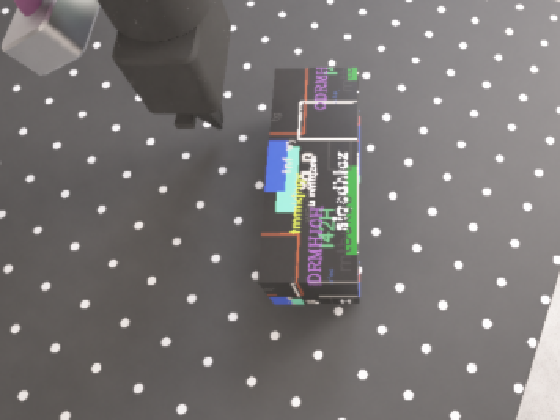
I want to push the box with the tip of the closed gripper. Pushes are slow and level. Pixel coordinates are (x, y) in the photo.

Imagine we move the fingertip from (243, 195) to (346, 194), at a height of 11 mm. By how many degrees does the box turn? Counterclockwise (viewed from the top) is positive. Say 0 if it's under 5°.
0
